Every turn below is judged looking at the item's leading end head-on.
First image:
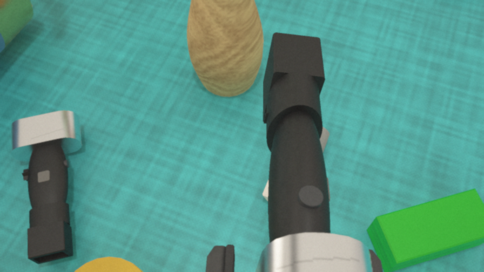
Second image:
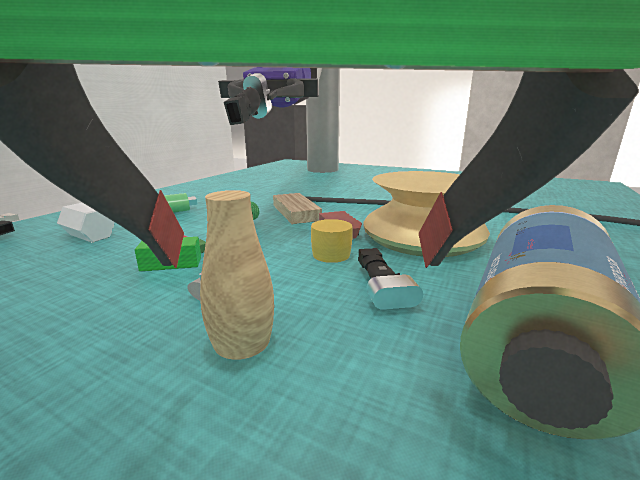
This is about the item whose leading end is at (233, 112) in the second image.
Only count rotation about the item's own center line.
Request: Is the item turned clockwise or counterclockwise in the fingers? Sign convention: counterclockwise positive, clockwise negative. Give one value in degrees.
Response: 7.5
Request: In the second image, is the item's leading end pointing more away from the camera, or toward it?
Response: toward
